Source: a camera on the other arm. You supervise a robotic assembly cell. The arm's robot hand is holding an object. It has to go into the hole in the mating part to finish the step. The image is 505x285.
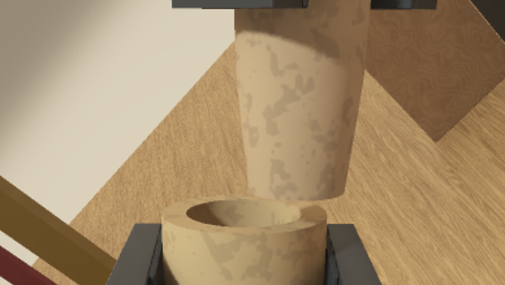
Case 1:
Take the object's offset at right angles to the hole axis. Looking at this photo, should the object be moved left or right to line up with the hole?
It should be moved left.

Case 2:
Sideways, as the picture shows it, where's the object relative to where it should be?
Too far right

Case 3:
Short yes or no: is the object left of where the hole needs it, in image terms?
No

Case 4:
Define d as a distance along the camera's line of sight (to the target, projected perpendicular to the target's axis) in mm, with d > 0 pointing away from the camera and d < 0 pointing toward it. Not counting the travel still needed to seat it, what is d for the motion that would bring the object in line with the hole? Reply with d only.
9

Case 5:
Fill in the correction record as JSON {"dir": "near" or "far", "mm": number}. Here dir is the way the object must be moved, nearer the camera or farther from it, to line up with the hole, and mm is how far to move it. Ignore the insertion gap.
{"dir": "far", "mm": 9}

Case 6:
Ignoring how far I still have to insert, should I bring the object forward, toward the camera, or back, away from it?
I should bring it back.
